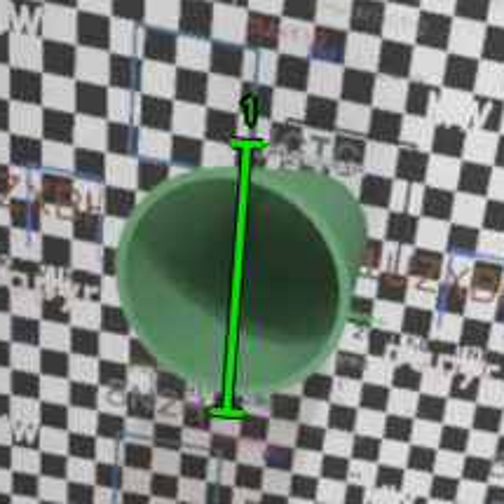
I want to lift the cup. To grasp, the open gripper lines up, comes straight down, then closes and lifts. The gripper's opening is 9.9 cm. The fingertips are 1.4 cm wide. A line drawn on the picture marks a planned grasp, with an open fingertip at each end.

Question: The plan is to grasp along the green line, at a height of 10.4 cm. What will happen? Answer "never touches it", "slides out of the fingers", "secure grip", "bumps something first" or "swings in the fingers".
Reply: secure grip
